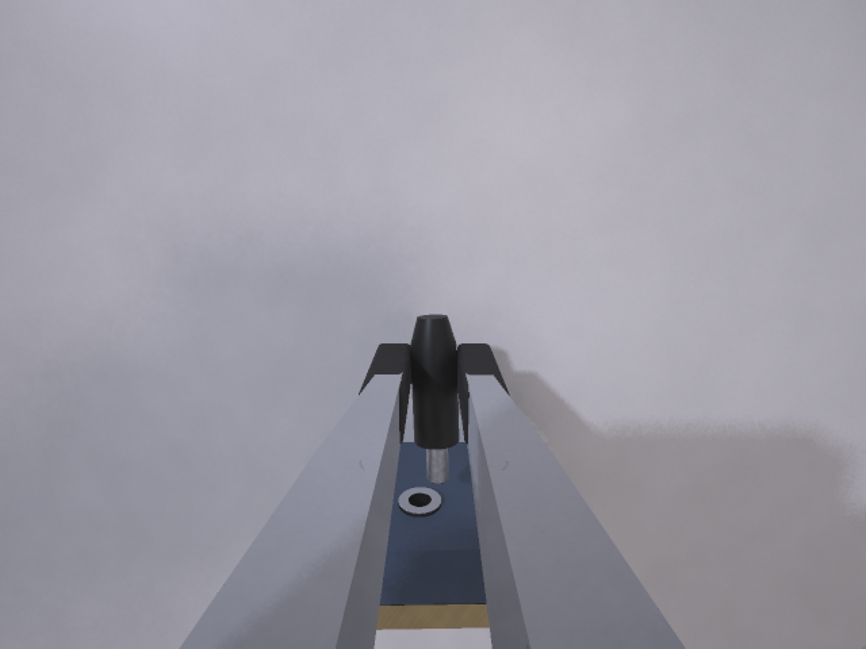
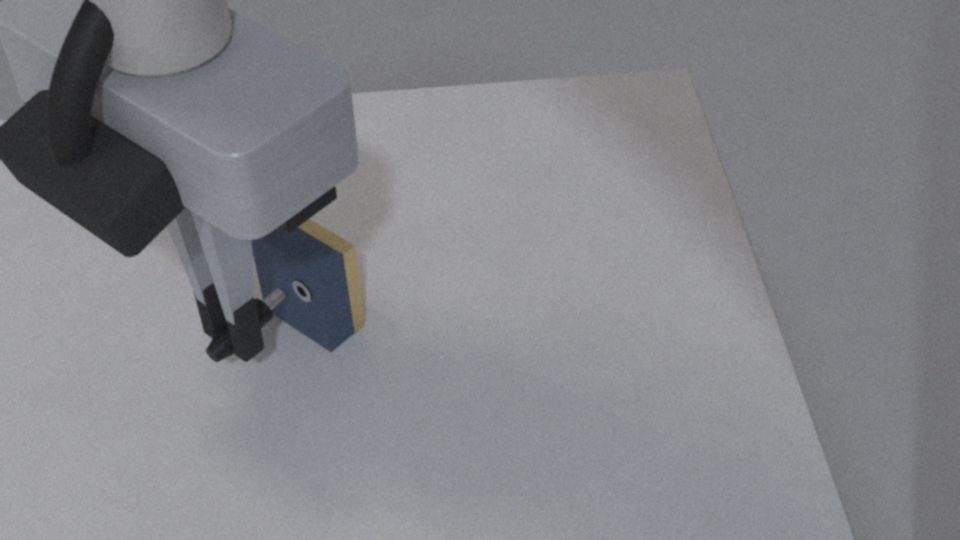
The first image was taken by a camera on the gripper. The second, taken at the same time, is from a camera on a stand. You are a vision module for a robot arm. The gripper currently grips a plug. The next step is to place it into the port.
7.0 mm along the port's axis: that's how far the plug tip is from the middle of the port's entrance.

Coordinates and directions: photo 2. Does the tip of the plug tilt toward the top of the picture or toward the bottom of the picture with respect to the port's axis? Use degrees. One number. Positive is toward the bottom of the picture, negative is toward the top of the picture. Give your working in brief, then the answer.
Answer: Tip at [281, 292]
30 mm back along its center line: [232, 337]
If it were straight, that would be at [229, 332]
The difference has a component of 5.7 px toward the bottom of the picture
At about 2.39 px/mm, that's 5.7 / 2.39 = 2.4 mm
Its tail end leans asin(2.4 / 30) = 5° that way, so its tip points toward the top of the picture
Final answer: -5
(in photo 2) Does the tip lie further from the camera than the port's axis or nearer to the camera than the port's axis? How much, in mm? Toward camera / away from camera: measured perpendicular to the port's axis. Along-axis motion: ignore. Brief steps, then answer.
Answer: Photo 2: tip at [281, 292], port at [301, 291]
Photo 1: tip at [438, 480], port at [419, 499]
Let g be the gap along the axis, d the offset away from photo 2's camera, and s the offset downward in photo 2
s ≈ -5.0 mm
In photo 2 it looks 6.9 mm out along the axis: 0.91 g + 0.42 d = 6.9
In photo 1 it looks 4.7 mm across the axis (right is positive): 0.65 d - 0.76 s = 4.7
Solving: g = 6.9 mm, d = 1.4 mm
Final answer: 1.4 mm further
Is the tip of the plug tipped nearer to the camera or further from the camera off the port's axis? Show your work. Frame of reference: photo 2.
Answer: If it were straight, the plug would be seen about 66° from end-on
It's seen about 68° from end-on
Its tail end leans 68 - 66 = 2° further from the camera, so its tip points nearer to the camera
Final answer: Nearer
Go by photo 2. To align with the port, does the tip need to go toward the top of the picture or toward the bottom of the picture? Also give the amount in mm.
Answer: 5.0 mm down
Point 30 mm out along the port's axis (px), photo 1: [419, 393]
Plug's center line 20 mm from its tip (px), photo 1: [435, 405]
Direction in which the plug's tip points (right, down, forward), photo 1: [0.03, 0.98, 0.18]
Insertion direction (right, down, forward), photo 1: [0.00, 0.97, 0.26]
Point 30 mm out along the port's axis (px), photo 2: [250, 331]
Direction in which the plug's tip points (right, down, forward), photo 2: [0.61, -0.62, 0.49]
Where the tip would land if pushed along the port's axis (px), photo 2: [293, 283]
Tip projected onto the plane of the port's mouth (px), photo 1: [438, 504]
